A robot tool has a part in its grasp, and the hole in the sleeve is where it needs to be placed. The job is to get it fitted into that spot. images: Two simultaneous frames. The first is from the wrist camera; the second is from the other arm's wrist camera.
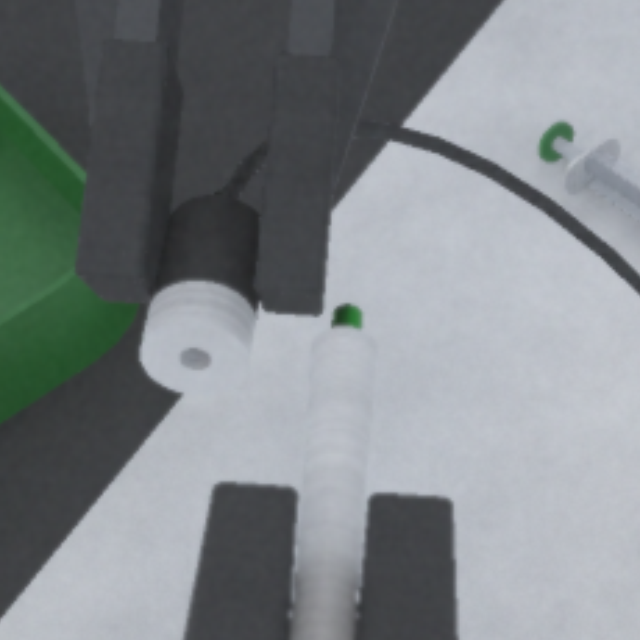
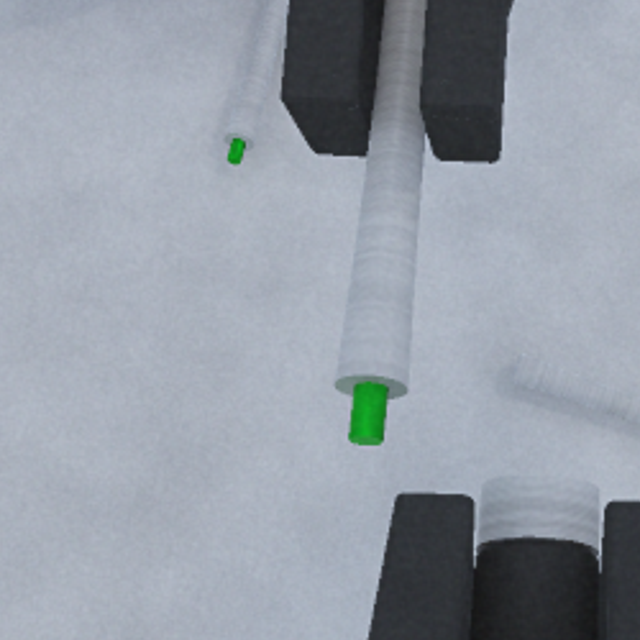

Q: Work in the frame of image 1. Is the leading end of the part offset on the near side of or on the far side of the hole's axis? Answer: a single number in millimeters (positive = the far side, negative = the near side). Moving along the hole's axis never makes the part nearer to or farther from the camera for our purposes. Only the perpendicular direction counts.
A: -12.8
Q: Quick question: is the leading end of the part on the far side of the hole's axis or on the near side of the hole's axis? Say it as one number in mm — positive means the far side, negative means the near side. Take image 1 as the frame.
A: -12.8
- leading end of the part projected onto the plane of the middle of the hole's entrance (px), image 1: (348, 305)
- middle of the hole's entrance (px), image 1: (195, 359)
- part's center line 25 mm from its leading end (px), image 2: (388, 226)
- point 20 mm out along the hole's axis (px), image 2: (548, 326)
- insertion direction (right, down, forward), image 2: [-0.02, 0.90, -0.43]
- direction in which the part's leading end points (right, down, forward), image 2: [-0.02, 0.91, -0.42]
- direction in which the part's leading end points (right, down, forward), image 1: [0.02, -0.65, 0.76]
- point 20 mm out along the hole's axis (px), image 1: (171, 490)
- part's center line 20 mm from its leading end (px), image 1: (337, 446)
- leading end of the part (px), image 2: (365, 441)
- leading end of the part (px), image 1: (347, 314)
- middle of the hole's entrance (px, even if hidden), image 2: (540, 491)
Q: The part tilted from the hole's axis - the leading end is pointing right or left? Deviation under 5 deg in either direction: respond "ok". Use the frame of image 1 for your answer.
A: ok
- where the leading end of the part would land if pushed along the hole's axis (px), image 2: (364, 454)
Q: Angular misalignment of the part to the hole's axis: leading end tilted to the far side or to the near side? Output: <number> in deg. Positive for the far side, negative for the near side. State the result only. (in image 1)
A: 1
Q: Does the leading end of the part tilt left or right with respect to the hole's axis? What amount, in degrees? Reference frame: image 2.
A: 0 deg
